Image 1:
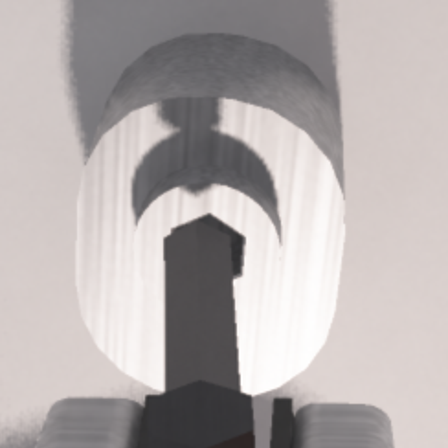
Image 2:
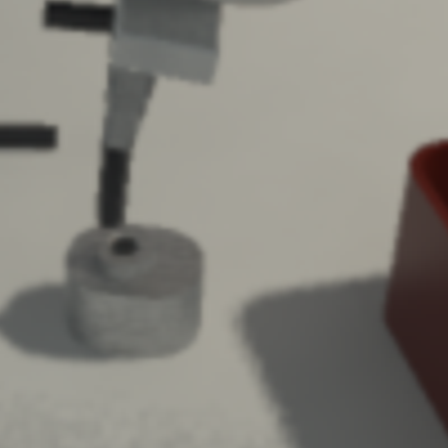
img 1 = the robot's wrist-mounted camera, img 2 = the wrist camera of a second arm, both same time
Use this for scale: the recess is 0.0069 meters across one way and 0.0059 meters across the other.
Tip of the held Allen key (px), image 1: (197, 251)
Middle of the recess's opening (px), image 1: (207, 252)
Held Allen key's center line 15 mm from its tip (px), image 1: (201, 352)
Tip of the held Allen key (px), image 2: (109, 222)
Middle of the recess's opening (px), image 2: (124, 245)
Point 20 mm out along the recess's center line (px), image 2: (125, 167)
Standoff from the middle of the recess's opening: 6.0 mm
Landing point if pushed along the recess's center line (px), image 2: (109, 245)
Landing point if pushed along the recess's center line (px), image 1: (202, 220)
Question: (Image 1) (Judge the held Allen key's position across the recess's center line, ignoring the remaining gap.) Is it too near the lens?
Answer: Yes
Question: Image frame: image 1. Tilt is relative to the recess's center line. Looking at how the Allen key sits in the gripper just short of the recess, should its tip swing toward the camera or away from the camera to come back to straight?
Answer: Its tip should swing 3° away from the camera.
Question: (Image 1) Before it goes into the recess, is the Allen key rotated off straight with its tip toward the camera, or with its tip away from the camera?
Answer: It's rotated with its tip toward the camera.
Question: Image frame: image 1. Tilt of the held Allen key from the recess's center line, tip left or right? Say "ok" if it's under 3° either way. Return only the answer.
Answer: Left
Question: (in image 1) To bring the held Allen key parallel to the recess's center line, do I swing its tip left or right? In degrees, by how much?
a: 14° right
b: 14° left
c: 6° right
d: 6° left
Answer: c
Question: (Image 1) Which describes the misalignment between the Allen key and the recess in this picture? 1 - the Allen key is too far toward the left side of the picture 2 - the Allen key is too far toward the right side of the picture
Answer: 1
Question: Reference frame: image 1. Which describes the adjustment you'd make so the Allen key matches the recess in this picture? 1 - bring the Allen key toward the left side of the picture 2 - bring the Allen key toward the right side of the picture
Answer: 2
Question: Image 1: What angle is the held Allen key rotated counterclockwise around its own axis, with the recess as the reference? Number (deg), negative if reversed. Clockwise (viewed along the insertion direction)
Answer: 6
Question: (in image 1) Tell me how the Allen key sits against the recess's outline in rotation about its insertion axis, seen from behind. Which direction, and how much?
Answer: Counterclockwise, 6 degrees
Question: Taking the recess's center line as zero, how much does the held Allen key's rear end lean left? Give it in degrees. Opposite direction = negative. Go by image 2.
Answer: -4
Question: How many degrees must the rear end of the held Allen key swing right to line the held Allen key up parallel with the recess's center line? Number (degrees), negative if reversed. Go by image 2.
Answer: -4
